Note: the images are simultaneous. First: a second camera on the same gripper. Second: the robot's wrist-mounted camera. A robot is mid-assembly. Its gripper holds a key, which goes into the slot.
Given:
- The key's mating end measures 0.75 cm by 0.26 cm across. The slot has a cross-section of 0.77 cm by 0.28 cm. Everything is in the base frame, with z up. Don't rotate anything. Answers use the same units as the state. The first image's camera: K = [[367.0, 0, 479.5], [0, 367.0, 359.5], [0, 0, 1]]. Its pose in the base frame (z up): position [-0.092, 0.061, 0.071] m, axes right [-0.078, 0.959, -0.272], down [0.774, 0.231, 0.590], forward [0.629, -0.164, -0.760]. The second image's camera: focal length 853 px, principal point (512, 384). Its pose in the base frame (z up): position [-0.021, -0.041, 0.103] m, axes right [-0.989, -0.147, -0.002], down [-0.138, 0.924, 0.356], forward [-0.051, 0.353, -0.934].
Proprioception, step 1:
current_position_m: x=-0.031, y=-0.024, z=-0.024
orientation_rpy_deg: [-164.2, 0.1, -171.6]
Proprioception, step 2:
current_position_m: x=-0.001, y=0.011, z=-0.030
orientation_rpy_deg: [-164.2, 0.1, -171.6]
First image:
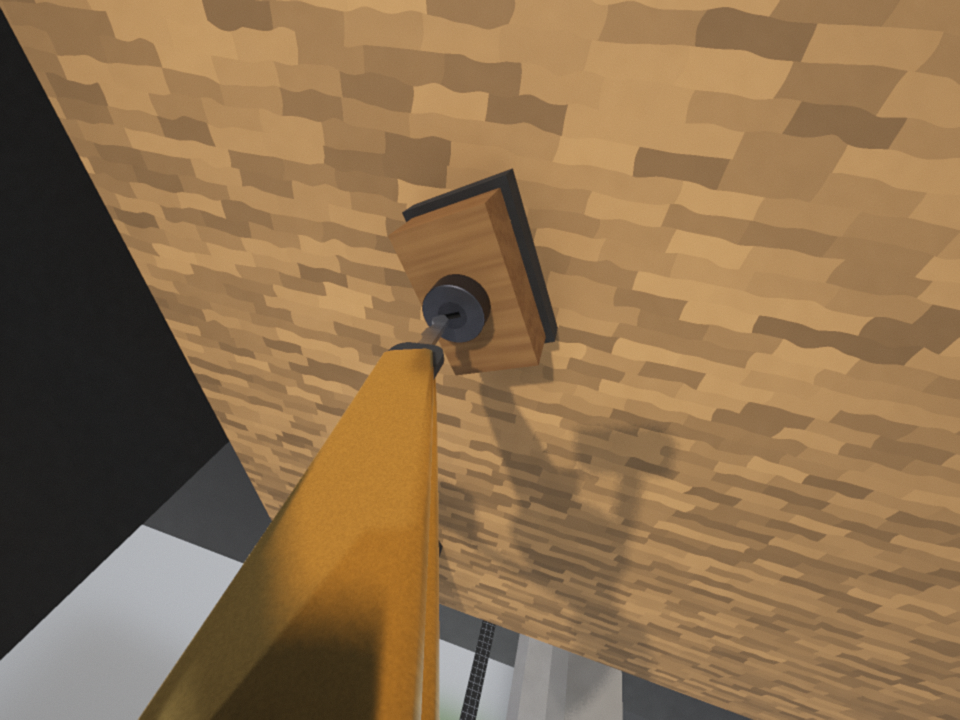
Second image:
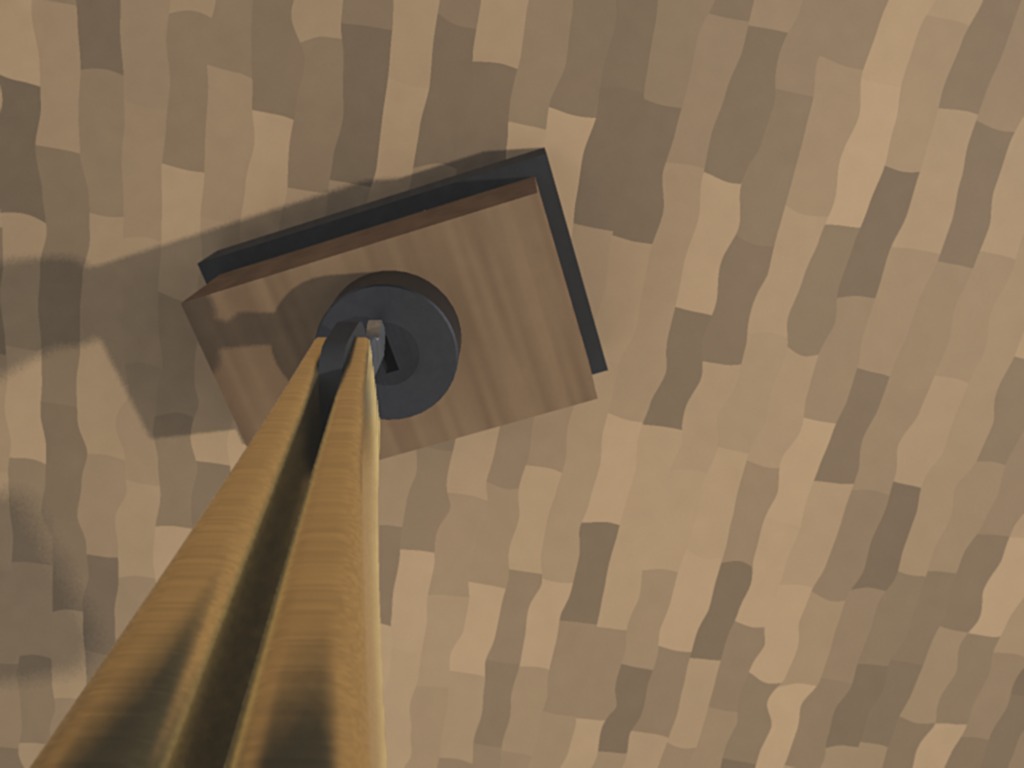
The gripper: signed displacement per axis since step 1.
x=0.030, y=0.035, z=-0.006
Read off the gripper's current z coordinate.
-0.030 m
